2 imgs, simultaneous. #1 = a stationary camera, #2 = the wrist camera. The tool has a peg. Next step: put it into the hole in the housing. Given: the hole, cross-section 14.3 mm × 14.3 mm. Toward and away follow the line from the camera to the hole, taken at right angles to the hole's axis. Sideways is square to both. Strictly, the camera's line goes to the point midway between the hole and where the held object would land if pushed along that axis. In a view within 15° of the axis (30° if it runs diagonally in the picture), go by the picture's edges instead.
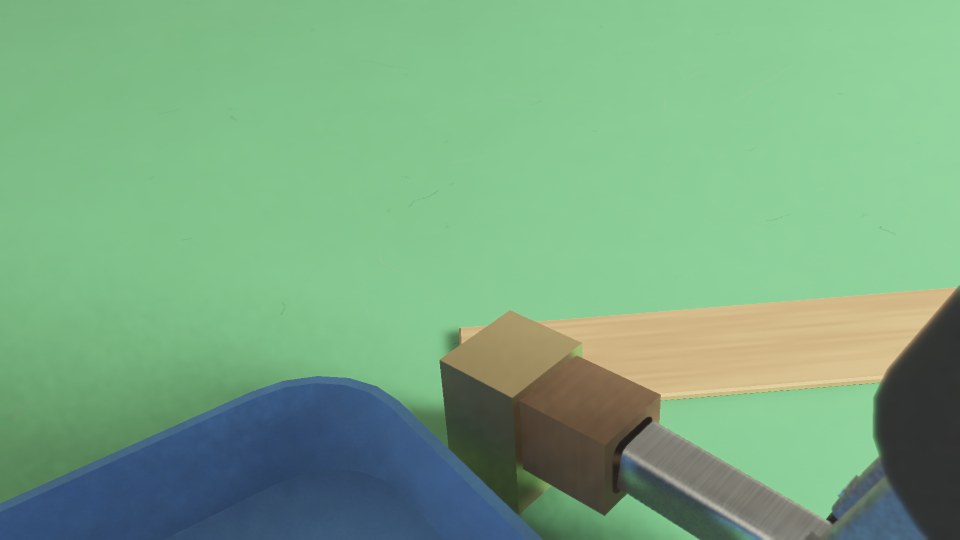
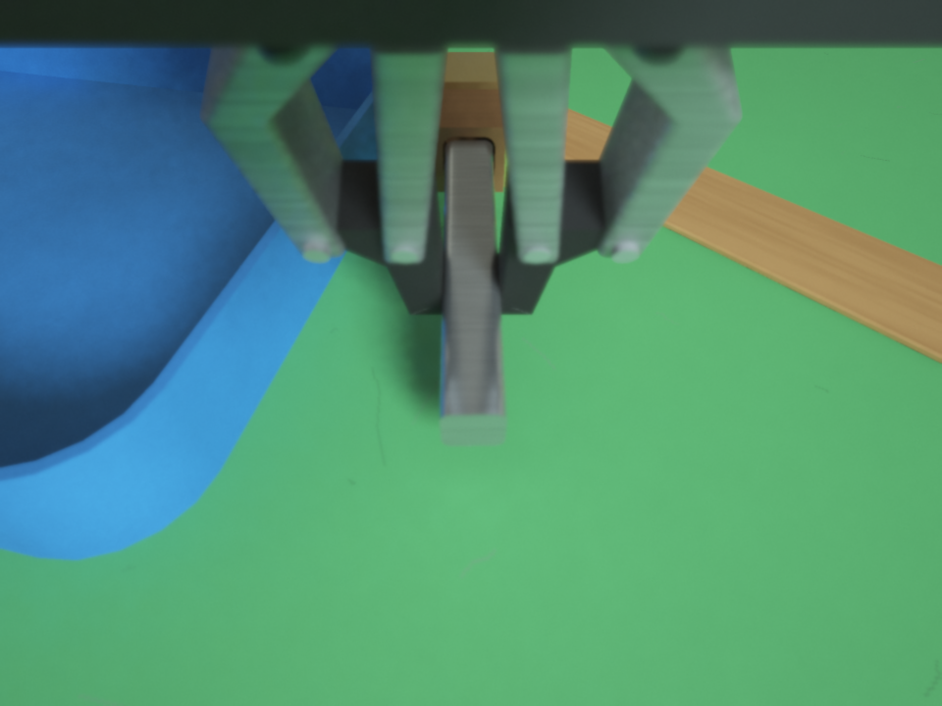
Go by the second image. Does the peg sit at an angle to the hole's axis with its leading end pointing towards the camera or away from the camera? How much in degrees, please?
towards, 6 deg

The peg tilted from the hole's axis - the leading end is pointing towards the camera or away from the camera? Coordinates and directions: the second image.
towards

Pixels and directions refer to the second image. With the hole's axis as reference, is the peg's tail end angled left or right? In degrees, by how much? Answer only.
right, 1 deg

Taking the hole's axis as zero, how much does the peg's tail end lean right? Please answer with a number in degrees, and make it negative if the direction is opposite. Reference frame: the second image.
1

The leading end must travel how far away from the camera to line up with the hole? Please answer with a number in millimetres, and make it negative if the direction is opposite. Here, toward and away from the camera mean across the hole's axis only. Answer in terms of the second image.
0.6

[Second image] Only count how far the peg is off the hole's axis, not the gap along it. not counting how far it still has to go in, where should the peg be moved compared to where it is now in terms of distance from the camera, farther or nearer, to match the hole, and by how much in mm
farther, 0.6 mm
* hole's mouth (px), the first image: (632, 455)
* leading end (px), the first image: (636, 454)
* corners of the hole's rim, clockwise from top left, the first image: (612, 448), (653, 411), (651, 461), (612, 499)
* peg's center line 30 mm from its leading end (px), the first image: (766, 533)
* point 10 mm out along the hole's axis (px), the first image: (673, 476)
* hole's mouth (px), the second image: (468, 161)
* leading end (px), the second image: (469, 160)
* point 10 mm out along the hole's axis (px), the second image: (468, 181)
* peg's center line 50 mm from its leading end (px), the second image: (471, 301)
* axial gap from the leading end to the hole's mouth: 0.9 mm
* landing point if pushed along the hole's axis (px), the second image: (469, 159)
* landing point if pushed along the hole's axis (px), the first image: (632, 452)
